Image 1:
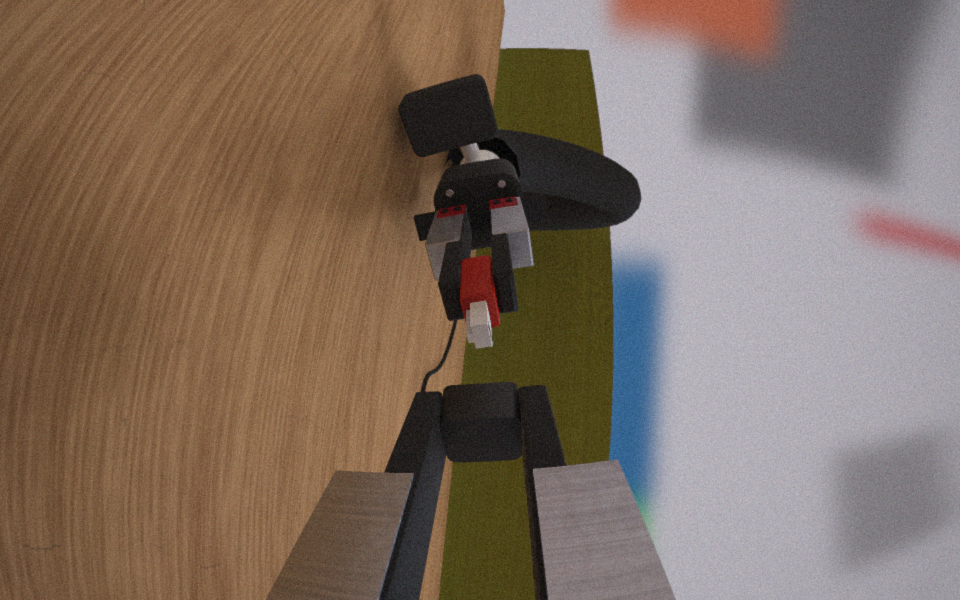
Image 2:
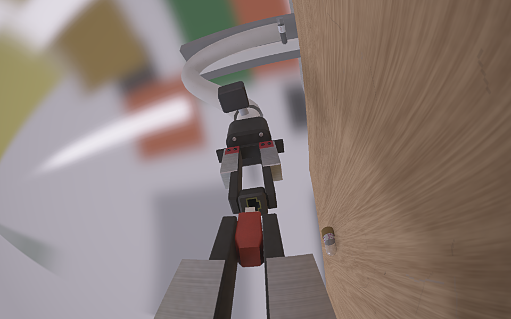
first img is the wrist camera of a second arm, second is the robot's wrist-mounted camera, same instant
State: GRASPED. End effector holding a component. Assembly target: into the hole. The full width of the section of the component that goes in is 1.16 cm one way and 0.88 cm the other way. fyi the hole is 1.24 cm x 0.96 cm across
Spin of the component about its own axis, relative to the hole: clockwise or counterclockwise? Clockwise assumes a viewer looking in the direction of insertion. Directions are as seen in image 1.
Clockwise
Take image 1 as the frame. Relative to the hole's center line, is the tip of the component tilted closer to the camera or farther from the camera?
Farther
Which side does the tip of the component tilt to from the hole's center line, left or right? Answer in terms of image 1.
Right
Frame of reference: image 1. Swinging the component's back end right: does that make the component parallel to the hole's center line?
Yes
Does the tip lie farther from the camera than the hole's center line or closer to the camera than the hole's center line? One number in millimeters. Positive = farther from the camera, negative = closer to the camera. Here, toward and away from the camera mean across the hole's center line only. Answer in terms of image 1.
-5.6
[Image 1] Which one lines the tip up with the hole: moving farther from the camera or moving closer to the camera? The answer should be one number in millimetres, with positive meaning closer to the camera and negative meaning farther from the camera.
-5.6
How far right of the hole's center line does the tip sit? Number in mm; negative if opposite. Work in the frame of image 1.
-0.7
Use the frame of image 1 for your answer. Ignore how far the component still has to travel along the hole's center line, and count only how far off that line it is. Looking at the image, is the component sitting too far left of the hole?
Yes
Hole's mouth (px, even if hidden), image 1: (483, 401)
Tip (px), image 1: (481, 336)
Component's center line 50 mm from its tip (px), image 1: (478, 269)
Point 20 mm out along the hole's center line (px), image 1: (483, 361)
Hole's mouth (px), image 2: (252, 205)
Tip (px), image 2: (250, 214)
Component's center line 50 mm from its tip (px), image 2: (250, 255)
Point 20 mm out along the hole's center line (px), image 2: (252, 216)
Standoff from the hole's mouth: 27.9 mm
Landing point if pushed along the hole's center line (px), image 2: (251, 199)
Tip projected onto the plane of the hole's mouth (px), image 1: (481, 389)
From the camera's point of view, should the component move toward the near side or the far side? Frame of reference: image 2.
Toward the far side.
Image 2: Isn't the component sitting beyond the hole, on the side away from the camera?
No
